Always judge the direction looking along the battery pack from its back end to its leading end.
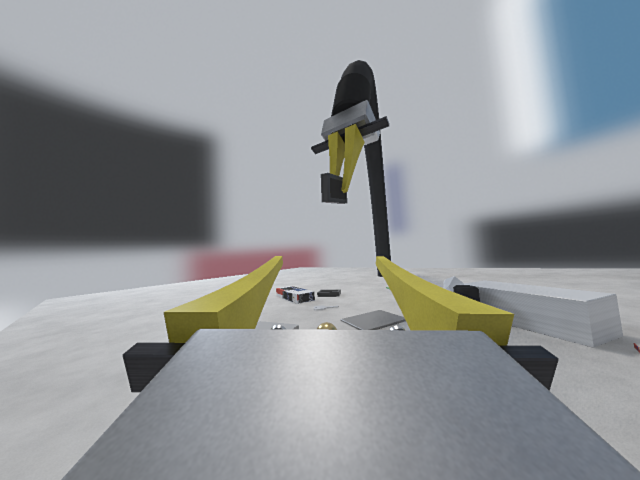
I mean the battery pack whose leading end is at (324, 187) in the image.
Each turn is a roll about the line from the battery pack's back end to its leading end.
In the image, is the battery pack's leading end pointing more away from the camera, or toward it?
toward

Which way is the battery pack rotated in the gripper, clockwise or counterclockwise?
counterclockwise
